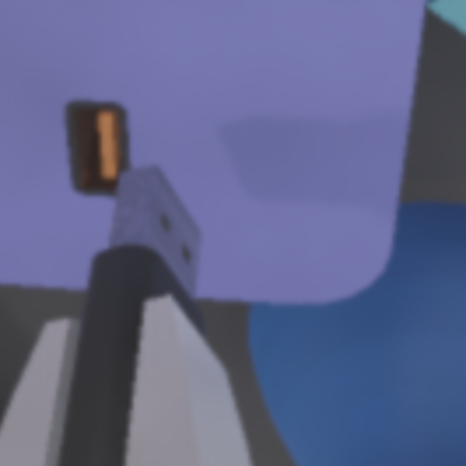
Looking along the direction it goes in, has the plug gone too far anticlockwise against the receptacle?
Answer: Yes
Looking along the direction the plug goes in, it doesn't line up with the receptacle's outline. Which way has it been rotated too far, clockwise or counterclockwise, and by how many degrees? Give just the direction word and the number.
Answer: counterclockwise 23
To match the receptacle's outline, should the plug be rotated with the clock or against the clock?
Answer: with
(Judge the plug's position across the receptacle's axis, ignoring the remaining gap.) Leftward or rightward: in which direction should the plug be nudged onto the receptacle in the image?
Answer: Leftward
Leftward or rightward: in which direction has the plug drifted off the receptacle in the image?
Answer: Rightward
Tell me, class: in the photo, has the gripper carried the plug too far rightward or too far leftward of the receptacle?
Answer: It has carried it too far rightward.
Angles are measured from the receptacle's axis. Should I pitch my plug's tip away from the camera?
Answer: Yes.
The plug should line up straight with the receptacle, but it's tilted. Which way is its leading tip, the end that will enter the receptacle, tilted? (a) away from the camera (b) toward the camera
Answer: b
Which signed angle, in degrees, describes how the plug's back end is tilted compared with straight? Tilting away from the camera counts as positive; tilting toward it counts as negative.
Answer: +4°
